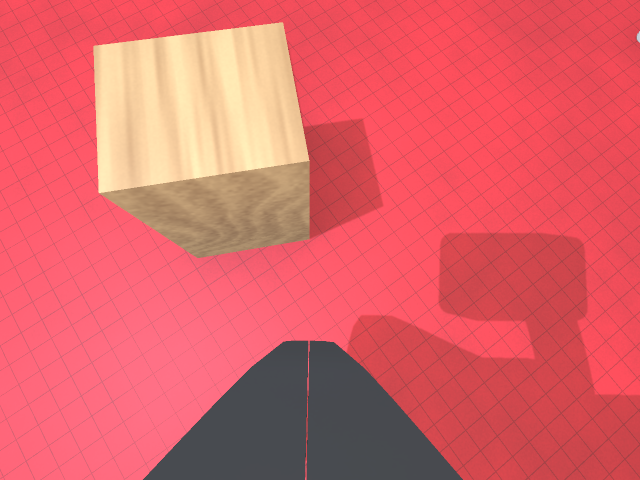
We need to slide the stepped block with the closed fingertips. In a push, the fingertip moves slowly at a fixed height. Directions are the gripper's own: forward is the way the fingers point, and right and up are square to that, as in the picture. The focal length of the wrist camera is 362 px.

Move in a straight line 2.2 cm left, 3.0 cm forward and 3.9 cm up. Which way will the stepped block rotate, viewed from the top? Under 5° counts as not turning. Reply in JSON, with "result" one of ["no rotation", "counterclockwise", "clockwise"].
{"result": "no rotation"}
